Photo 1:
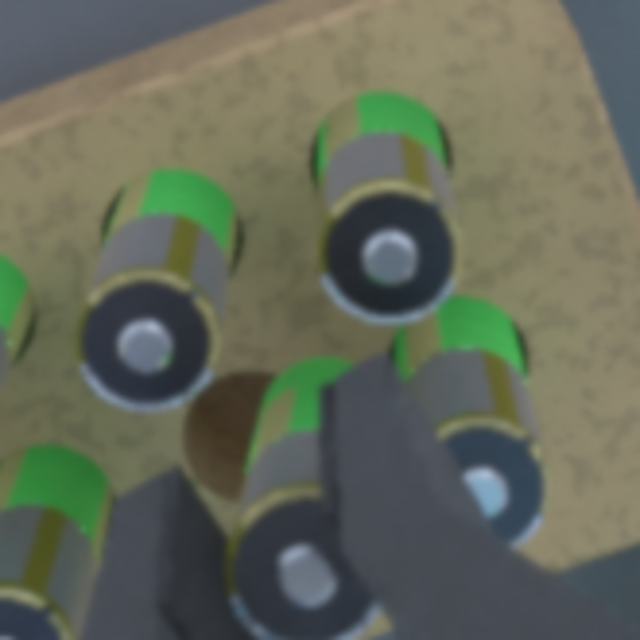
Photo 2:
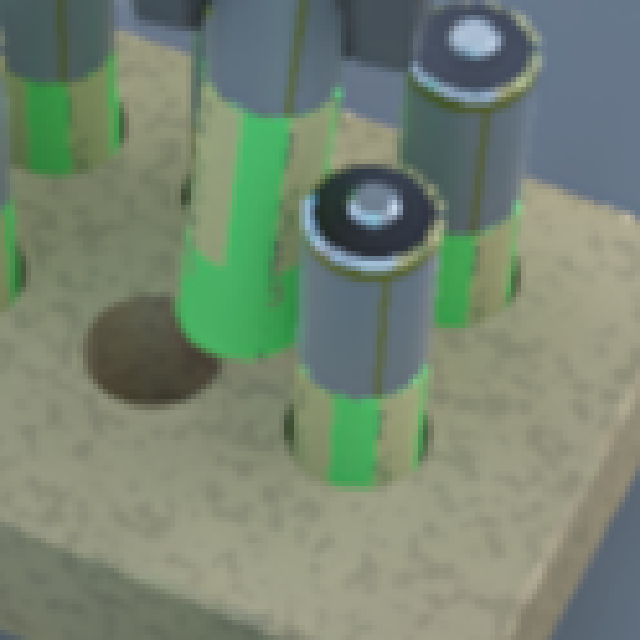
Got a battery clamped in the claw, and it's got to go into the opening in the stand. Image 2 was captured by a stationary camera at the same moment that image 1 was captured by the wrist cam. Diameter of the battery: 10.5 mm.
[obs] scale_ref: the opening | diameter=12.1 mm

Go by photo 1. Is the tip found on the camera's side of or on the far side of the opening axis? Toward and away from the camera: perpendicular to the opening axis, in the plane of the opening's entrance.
Camera's side

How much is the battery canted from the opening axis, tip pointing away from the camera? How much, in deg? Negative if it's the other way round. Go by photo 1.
7

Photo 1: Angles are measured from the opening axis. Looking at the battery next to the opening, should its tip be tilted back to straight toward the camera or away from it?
Its tip should be tilted back toward the camera.

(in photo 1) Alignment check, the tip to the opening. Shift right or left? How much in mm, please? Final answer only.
Left, 6.1 mm

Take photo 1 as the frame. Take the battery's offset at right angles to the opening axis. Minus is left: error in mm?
6.1 mm

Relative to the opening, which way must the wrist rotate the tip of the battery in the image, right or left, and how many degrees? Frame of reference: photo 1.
Left, 2 degrees

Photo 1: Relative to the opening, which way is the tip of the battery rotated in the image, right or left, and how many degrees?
Right, 2 degrees

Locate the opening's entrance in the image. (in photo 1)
(251, 438)

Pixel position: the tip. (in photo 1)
(324, 419)

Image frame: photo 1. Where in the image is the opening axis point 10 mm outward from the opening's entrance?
(247, 481)

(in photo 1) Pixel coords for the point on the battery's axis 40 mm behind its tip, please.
(308, 554)

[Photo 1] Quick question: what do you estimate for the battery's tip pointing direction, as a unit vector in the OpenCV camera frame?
[0.04, -0.01, 1.00]

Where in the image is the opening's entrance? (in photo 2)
(153, 350)

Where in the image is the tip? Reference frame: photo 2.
(241, 317)

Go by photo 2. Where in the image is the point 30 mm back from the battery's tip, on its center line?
(277, 41)

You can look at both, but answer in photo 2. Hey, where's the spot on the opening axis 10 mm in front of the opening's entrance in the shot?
(152, 276)

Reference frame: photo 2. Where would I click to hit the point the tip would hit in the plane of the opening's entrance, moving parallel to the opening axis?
(240, 366)

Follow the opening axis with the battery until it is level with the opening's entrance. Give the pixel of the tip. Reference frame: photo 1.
(325, 391)

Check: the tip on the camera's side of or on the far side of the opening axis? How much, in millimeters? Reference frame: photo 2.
Camera's side, 1.7 mm

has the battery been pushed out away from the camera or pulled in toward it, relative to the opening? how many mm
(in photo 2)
pulled in toward the camera, 1.7 mm
